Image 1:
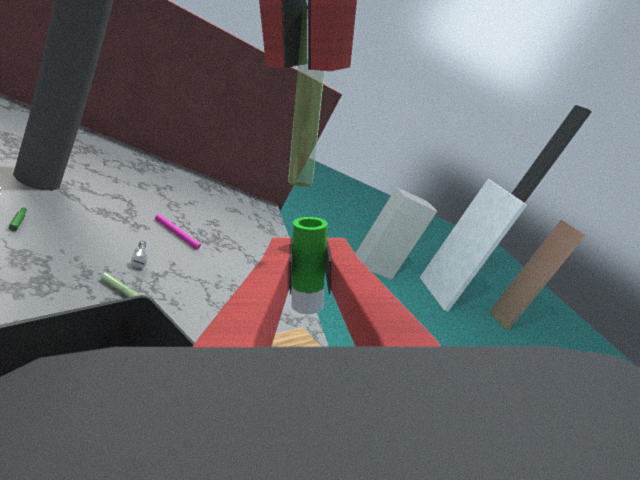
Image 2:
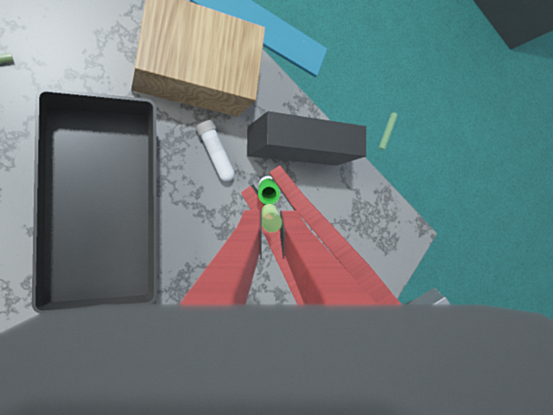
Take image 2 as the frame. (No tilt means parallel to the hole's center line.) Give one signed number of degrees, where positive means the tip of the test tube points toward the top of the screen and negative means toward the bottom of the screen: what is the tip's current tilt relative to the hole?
-6.7
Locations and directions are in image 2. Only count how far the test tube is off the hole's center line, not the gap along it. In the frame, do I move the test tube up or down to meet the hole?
up
